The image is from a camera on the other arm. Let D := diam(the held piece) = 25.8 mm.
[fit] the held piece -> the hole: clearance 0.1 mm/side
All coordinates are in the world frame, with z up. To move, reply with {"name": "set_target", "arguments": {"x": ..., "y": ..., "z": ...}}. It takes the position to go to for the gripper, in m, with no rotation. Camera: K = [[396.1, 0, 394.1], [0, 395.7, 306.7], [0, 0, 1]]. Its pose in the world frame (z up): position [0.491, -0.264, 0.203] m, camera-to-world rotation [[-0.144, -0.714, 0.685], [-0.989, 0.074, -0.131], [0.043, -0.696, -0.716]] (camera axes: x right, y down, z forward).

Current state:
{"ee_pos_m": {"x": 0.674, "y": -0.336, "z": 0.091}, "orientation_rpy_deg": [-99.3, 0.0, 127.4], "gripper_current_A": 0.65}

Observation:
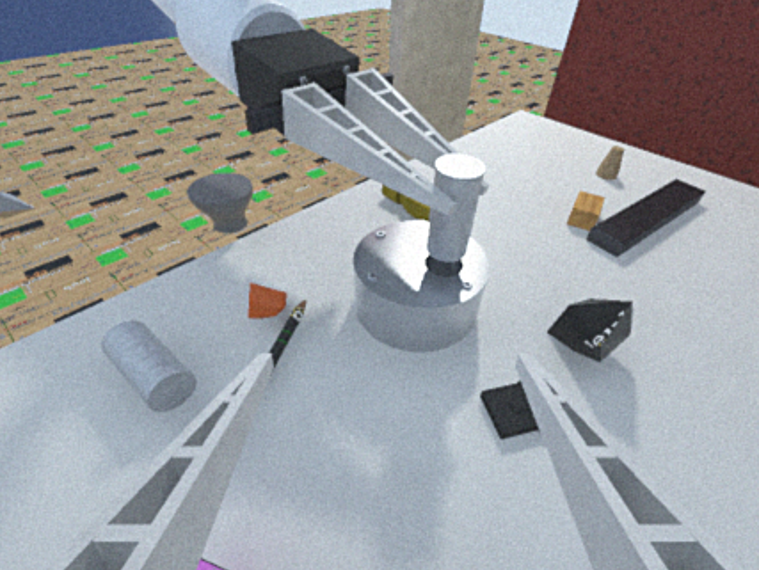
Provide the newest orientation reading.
[-99.3, 0.0, 127.4]
